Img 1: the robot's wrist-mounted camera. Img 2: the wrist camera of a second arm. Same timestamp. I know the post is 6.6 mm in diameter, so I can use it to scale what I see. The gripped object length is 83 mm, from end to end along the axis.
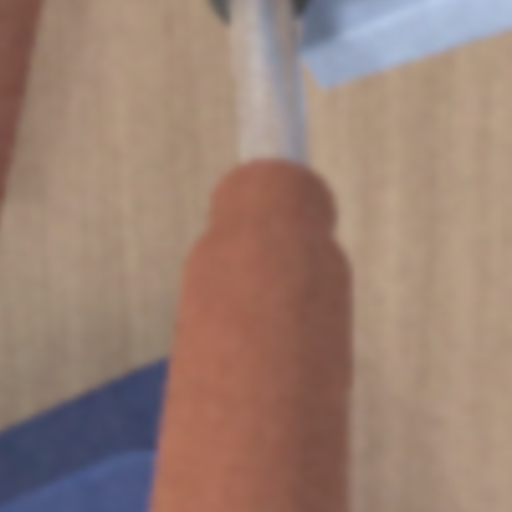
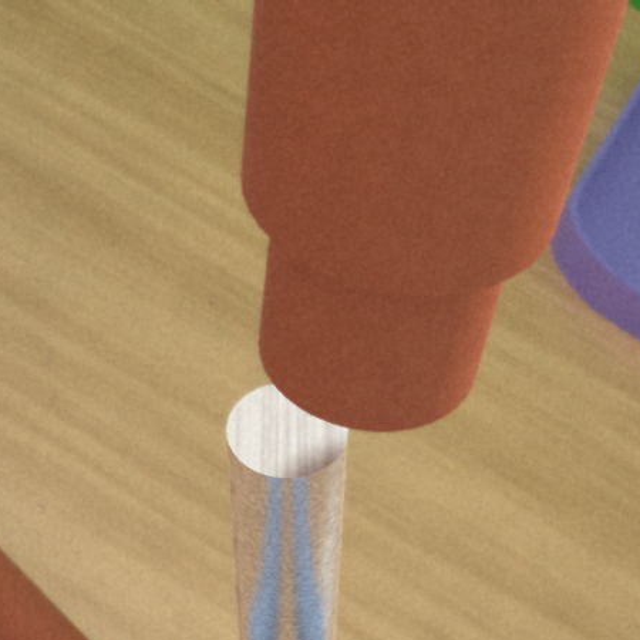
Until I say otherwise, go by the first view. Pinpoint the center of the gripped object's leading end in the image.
(273, 208)
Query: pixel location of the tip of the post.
(279, 193)
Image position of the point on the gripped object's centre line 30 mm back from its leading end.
(254, 451)
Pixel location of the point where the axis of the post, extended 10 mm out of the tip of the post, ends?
(286, 266)
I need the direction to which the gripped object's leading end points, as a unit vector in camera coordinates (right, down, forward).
[0.08, -0.62, 0.78]
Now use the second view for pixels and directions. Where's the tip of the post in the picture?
(287, 428)
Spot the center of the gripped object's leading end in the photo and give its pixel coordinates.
(367, 354)
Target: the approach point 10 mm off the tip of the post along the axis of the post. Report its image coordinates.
(287, 298)
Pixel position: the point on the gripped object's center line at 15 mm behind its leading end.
(418, 88)
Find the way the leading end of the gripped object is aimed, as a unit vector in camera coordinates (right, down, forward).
[-0.09, 0.68, 0.73]
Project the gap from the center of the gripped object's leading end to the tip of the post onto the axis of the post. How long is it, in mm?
7.1 mm
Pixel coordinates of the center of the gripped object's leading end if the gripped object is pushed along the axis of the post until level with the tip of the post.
(360, 443)
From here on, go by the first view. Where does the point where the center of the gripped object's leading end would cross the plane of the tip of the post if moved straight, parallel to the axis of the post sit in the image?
(268, 158)
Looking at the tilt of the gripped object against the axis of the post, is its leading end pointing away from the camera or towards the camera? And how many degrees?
away, 3 degrees
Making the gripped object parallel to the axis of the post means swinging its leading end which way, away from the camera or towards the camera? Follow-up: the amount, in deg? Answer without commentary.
towards, 3 degrees
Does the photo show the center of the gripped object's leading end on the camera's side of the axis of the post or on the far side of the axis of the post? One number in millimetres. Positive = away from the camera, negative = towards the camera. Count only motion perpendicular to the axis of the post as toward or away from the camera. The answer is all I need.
-4.0
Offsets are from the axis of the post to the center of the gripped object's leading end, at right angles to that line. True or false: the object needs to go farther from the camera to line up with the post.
True
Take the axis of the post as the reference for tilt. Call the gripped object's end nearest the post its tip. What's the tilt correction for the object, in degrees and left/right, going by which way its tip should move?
5° left
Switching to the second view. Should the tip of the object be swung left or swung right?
It should be swung right.
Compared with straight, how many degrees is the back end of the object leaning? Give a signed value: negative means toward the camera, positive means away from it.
+4°
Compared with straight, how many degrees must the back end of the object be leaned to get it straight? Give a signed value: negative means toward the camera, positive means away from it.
-4°
